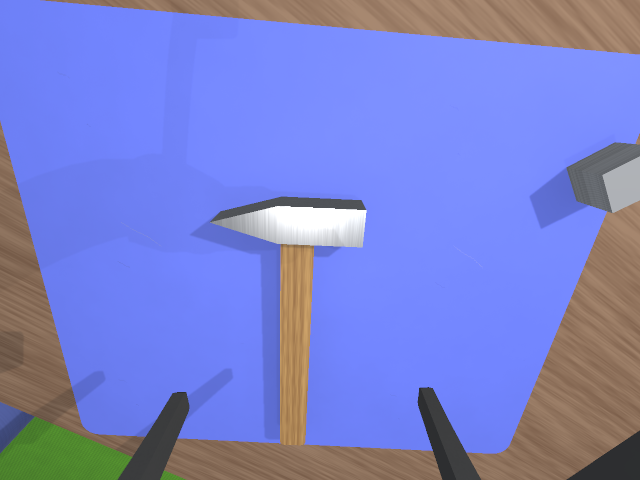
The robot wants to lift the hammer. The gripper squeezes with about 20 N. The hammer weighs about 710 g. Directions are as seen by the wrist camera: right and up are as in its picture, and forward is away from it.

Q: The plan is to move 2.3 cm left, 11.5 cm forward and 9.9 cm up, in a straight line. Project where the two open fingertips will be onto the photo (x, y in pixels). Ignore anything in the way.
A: (217, 210) and (347, 207)

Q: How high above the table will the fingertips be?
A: 0.2 cm

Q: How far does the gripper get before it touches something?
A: About 12.3 cm

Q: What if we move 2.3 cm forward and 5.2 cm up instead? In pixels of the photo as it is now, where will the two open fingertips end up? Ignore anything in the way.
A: (205, 281) and (405, 277)

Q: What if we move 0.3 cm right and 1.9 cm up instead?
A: (194, 358) and (424, 353)
